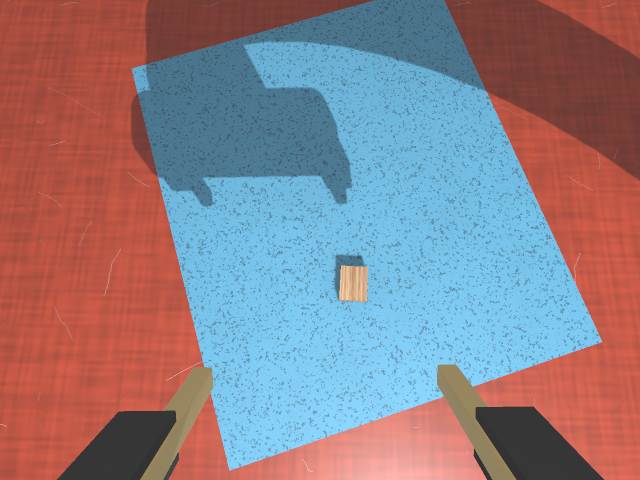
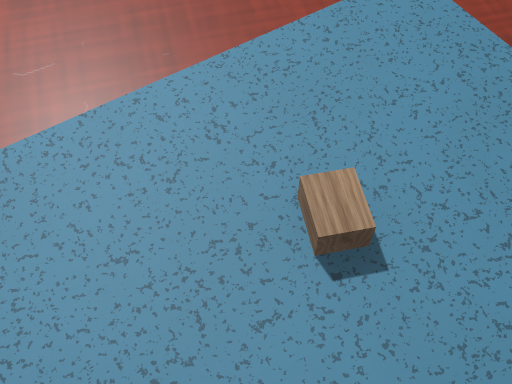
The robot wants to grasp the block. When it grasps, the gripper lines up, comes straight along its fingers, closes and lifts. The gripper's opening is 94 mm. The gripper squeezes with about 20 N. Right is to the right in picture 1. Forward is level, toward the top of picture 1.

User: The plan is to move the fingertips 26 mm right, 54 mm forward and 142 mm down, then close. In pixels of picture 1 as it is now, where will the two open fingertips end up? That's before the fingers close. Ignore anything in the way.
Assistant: (298, 282) and (413, 280)

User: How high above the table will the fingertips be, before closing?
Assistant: 10 mm

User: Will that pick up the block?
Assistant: Yes

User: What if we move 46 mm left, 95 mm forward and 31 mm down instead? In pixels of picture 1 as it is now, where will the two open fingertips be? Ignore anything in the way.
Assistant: (157, 188) and (326, 185)

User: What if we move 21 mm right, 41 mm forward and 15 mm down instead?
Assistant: (270, 282) and (465, 279)

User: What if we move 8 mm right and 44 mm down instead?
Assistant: (252, 364) and (427, 362)

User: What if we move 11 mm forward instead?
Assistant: (215, 350) and (434, 347)

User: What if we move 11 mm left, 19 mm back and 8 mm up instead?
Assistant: (178, 429) and (417, 426)

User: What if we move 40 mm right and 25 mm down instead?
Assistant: (309, 369) and (503, 367)

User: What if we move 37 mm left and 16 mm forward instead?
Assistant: (131, 336) and (348, 333)

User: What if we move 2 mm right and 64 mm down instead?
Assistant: (248, 361) and (408, 358)
